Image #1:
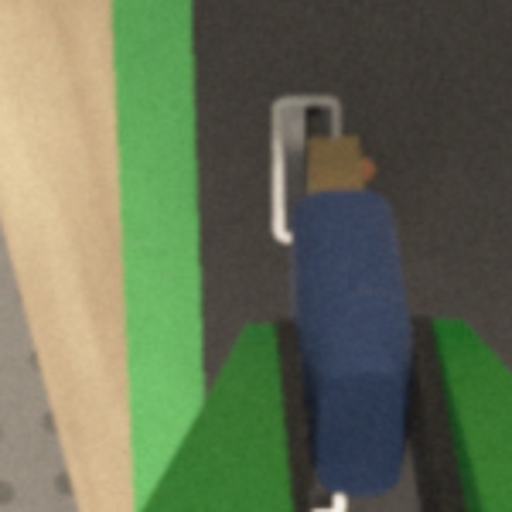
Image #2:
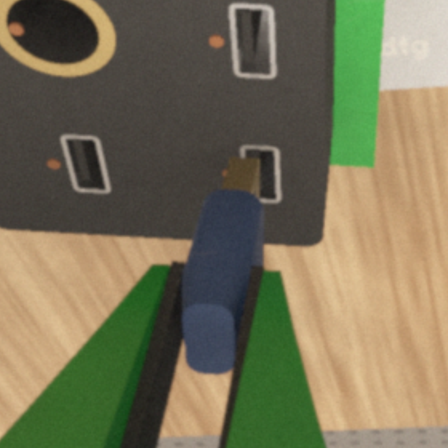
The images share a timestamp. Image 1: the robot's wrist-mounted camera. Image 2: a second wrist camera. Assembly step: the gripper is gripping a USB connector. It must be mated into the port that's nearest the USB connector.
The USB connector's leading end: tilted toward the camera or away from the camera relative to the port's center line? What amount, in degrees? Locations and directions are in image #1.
Toward, 15°

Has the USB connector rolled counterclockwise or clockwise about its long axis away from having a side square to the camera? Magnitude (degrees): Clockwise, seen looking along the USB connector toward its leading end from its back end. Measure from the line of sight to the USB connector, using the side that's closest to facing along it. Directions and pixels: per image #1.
Clockwise, 6°

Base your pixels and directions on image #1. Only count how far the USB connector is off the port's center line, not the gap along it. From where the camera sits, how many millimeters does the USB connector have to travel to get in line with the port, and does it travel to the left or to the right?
1.8 mm, to the left

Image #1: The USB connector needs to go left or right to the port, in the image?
Left

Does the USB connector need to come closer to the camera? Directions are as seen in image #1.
Yes.
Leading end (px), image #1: (332, 193)
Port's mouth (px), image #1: (307, 170)
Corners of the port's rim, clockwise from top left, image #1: (280, 105), (332, 104), (333, 233), (282, 234)
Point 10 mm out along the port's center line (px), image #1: (312, 200)
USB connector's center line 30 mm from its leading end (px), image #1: (355, 392)
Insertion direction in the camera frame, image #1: [-0.05, -0.35, 0.93]
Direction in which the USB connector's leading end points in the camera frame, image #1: [-0.05, -0.59, 0.81]
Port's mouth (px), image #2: (261, 174)
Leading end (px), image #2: (245, 188)
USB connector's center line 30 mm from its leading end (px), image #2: (215, 311)
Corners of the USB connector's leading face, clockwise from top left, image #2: (230, 155), (259, 157), (259, 220), (231, 219)
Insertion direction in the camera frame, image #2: [0.03, -0.76, 0.65]
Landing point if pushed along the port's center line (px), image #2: (248, 169)
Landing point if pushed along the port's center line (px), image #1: (329, 181)

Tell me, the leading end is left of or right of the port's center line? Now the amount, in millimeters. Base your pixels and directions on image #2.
Left, 2.1 mm
